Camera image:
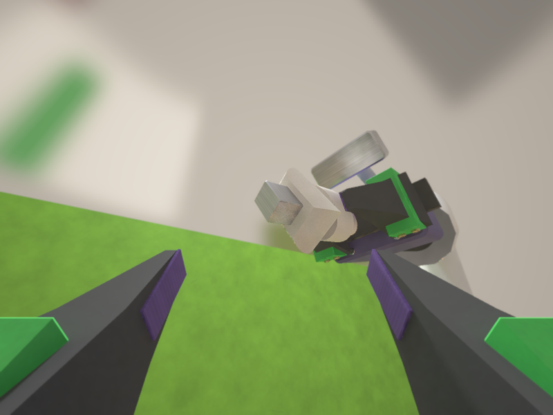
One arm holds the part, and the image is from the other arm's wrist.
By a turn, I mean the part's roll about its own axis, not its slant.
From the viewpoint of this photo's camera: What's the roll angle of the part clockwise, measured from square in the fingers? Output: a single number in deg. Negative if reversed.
-27
